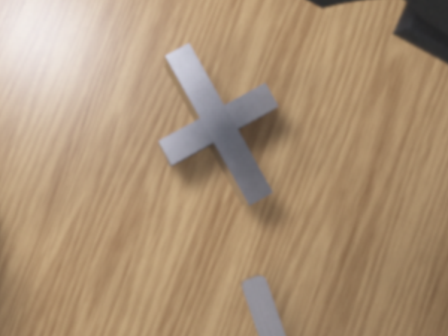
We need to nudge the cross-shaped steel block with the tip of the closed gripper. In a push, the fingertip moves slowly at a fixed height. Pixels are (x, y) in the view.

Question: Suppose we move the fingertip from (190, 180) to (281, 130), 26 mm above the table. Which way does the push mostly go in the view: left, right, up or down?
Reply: right

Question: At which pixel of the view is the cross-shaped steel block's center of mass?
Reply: (216, 126)

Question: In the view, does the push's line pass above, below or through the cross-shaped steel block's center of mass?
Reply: Below it

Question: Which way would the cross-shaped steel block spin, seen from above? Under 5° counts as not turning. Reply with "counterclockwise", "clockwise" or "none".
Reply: counterclockwise
